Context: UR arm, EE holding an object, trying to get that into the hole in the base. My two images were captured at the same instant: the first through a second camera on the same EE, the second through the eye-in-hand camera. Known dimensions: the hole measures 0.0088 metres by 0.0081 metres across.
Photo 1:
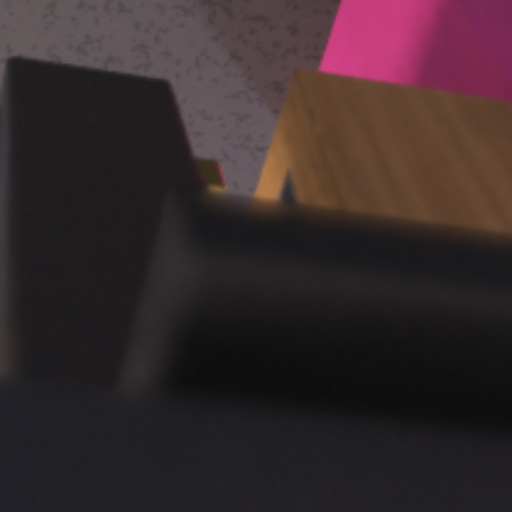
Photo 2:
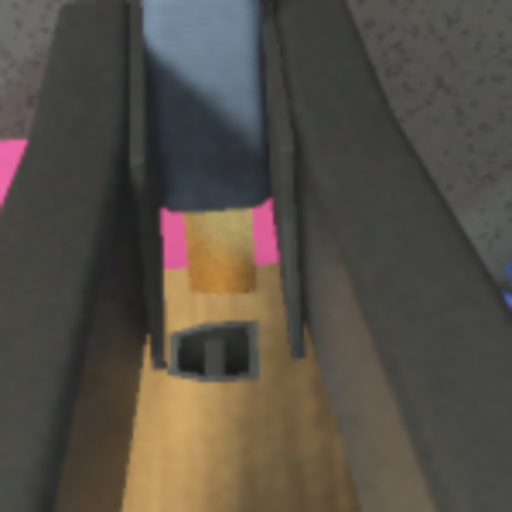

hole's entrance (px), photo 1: (285, 216)
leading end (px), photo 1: (217, 196)
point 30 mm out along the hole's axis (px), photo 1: (81, 187)
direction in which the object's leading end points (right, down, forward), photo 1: [0.98, 0.14, 0.15]
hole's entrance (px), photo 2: (213, 351)
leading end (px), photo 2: (221, 274)
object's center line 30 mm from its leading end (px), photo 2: (203, 35)
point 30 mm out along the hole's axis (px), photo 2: (194, 126)
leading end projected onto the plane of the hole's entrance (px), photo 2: (227, 350)
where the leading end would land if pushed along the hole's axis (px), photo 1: (287, 206)
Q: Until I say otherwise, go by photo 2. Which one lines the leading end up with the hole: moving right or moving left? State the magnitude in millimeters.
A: left, 2 mm
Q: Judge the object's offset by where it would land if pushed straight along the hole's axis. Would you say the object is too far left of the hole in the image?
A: No
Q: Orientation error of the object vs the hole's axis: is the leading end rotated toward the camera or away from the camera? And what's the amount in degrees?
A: 0 degrees
